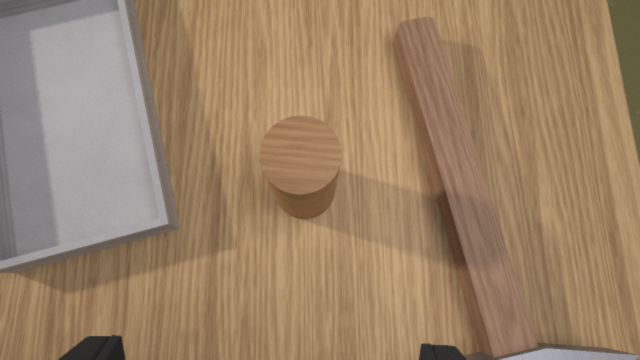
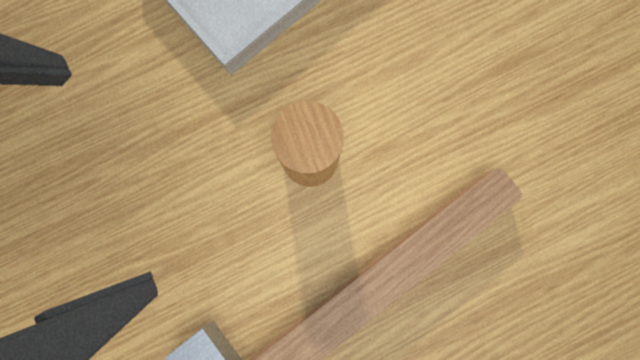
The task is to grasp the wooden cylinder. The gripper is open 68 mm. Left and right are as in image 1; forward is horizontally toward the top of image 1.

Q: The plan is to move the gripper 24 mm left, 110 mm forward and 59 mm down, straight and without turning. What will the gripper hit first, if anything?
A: Nothing

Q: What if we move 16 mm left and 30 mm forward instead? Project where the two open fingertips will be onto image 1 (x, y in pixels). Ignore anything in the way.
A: (72, 217) and (347, 224)

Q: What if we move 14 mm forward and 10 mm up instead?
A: (110, 285) and (426, 294)
